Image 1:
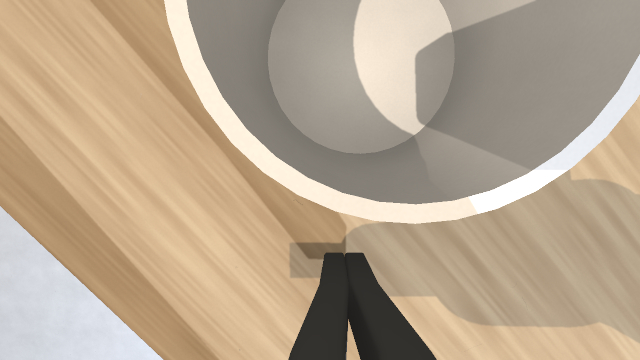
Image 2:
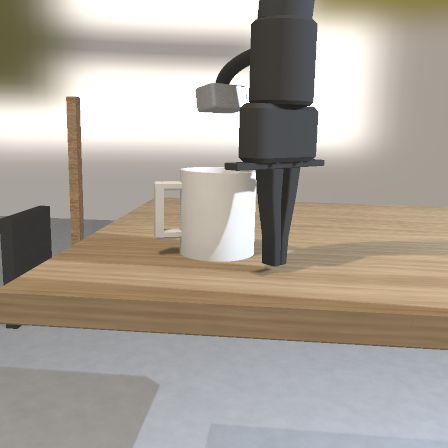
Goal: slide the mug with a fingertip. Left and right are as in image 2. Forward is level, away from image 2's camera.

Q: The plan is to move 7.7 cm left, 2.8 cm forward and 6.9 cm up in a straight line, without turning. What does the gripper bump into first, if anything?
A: The mug
